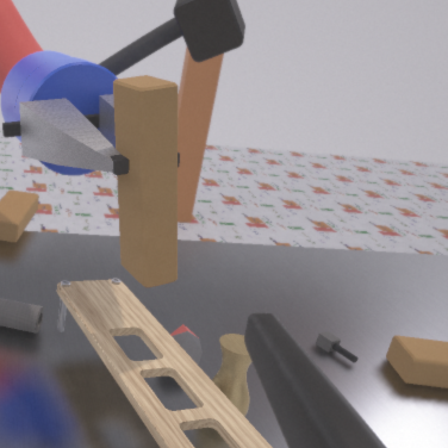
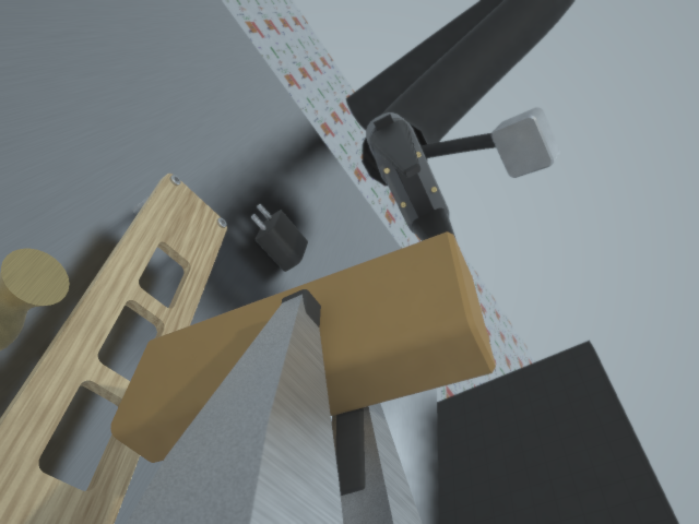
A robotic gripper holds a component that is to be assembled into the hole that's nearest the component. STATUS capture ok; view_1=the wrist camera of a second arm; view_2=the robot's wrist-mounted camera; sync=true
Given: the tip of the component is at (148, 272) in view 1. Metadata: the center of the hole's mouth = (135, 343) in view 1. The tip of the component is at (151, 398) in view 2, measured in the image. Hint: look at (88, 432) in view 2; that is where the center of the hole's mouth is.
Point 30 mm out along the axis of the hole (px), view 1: (143, 296)
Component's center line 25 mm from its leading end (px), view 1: (147, 231)
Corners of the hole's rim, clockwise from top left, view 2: (84, 376), (131, 404), (91, 495), (33, 468)
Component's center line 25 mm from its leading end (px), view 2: (216, 377)
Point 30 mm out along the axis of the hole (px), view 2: (141, 403)
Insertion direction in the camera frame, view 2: [-0.80, 0.46, 0.38]
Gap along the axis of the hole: 42.0 mm
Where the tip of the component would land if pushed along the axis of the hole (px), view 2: (72, 442)
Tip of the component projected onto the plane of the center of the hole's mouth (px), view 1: (137, 338)

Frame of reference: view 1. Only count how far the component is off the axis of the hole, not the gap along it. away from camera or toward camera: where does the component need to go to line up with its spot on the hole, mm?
toward camera, 6.4 mm

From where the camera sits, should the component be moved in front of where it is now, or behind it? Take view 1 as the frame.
in front

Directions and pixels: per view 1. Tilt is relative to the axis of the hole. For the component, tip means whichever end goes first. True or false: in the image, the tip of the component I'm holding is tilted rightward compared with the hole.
True

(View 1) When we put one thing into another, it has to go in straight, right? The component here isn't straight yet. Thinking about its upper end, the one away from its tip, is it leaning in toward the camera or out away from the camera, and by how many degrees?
In toward the camera, 4 degrees.

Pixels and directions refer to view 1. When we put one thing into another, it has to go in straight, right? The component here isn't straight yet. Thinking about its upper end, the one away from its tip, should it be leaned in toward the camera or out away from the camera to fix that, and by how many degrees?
Out away from the camera, 4 degrees.

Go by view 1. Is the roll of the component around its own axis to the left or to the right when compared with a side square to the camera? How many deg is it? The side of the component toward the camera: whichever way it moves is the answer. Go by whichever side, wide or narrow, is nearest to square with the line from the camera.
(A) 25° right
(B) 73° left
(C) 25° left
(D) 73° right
A
